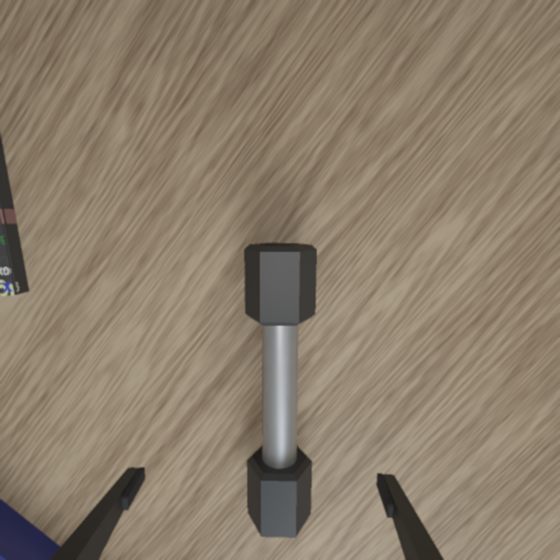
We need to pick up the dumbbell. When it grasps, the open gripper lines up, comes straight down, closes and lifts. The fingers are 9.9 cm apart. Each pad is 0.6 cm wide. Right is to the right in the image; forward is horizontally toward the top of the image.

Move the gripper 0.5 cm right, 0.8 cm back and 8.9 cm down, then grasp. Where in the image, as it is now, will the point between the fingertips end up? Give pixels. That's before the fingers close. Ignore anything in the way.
(277, 392)

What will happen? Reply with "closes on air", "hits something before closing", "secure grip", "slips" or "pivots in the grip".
secure grip

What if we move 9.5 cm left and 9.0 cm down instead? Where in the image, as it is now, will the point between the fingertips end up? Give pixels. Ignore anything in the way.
(132, 379)

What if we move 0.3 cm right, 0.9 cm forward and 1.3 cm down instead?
(268, 437)

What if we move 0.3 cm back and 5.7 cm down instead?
(267, 411)

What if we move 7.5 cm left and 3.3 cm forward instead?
(81, 402)

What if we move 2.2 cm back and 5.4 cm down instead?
(267, 443)

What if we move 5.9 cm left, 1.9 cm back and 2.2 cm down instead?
(145, 475)

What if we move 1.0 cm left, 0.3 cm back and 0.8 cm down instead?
(240, 467)

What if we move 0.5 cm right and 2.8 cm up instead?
(268, 533)
